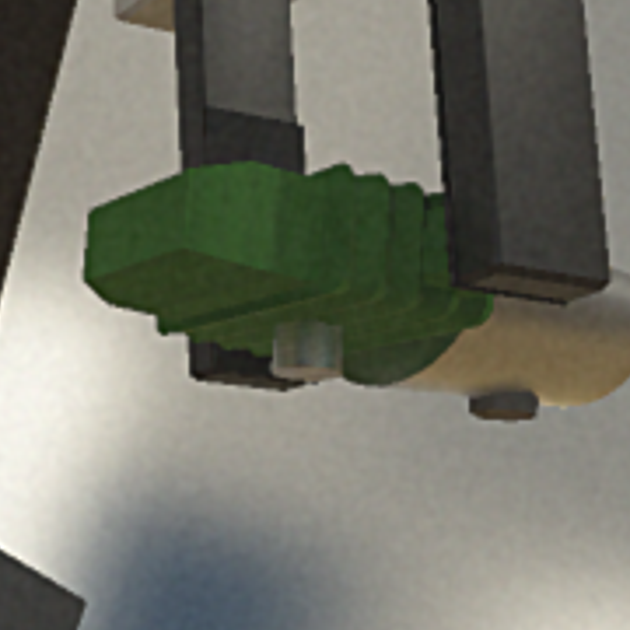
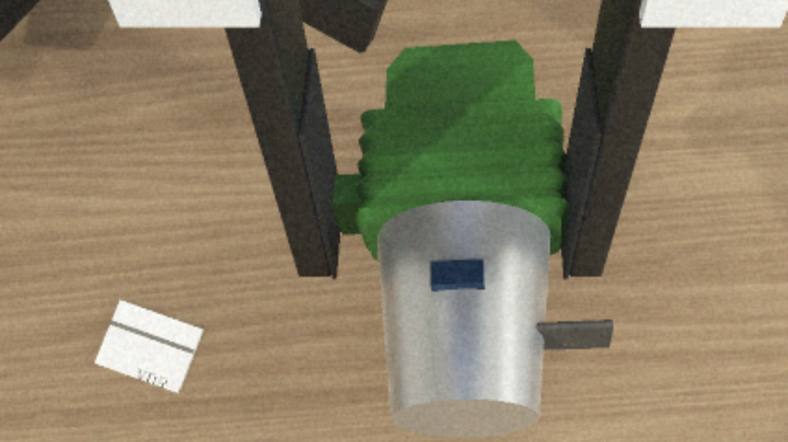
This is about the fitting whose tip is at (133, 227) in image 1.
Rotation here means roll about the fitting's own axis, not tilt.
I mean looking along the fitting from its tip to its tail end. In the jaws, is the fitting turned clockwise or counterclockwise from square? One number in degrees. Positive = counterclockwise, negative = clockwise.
-6
